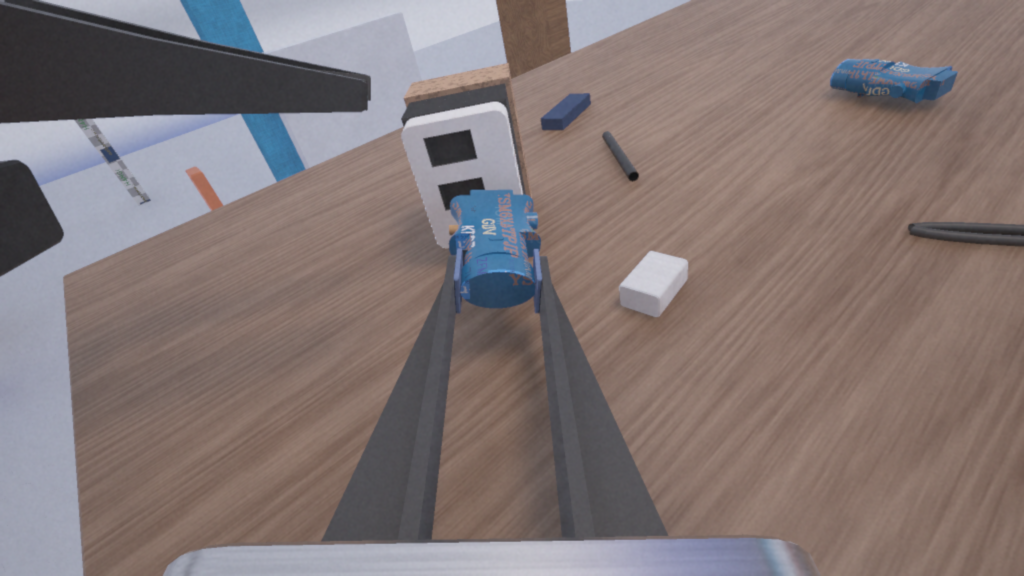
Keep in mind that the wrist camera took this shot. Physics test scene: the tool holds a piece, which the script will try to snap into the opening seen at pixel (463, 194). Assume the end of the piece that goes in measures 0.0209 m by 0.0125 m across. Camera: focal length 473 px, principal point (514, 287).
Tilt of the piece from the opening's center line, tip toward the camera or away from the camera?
Toward

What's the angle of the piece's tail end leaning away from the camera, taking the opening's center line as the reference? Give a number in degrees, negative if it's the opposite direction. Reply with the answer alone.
5
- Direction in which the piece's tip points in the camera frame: [-0.08, -0.68, 0.73]
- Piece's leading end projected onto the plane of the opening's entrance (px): (491, 188)
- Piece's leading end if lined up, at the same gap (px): (461, 205)
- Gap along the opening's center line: 13 mm

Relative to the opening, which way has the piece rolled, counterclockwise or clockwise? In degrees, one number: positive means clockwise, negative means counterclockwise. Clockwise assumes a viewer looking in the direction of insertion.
12

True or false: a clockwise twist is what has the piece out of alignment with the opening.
True

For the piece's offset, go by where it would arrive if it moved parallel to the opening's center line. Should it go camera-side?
No.

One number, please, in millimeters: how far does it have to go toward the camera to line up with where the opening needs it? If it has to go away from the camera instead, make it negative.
-5 mm
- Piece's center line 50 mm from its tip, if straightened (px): (489, 255)
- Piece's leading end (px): (491, 200)
